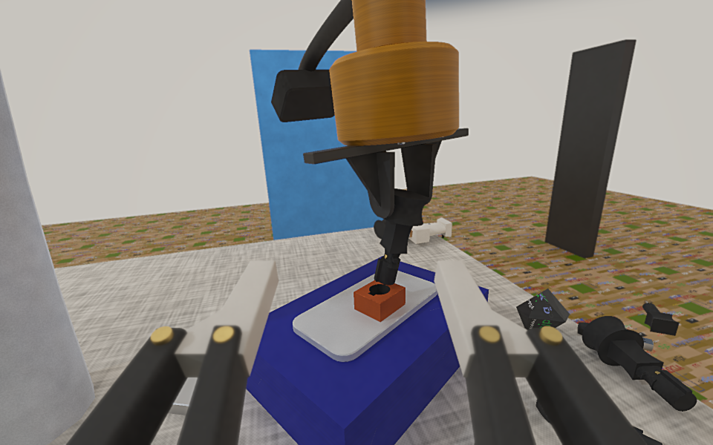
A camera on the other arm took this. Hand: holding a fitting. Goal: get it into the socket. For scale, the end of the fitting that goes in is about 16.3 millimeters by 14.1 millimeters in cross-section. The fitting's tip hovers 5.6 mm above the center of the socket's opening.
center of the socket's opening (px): [379, 289]
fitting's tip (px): [385, 280]
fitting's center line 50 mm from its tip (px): [400, 217]
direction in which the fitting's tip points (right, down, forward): [-0.18, 0.95, 0.27]
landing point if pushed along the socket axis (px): [385, 287]

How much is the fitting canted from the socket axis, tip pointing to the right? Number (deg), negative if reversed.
-13

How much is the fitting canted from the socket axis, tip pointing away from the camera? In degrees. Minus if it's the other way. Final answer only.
-2

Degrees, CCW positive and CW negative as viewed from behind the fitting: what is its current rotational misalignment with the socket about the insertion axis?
-28°

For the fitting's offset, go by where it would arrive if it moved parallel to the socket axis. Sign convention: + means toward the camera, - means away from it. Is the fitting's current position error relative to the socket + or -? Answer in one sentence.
The error is -.

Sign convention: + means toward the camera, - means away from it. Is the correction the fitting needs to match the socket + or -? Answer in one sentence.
The correction is +.

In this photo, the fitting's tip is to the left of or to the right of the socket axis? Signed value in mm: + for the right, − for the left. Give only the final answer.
5
